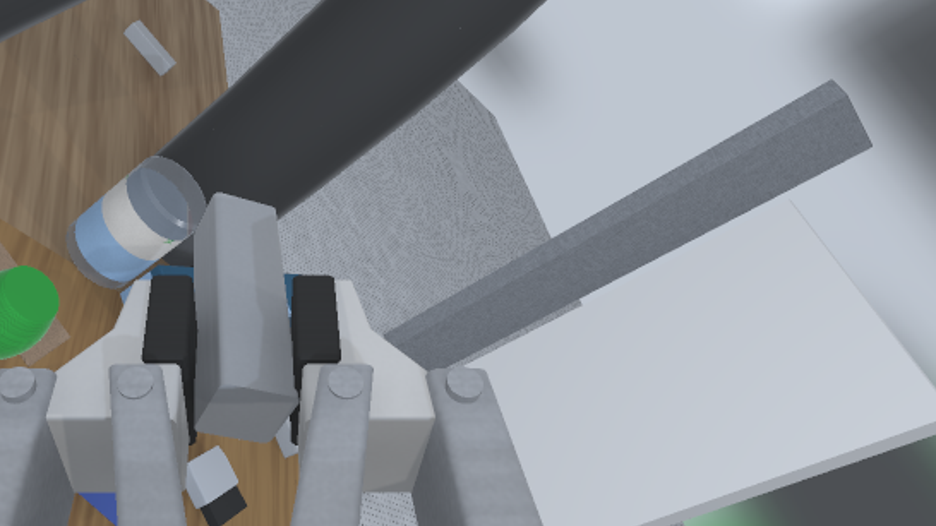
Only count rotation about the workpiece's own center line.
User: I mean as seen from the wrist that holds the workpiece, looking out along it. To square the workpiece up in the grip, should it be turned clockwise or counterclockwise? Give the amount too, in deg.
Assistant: Counterclockwise, 22°

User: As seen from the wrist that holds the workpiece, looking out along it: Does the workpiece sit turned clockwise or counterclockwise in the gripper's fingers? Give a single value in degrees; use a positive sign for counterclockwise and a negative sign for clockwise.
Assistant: -22
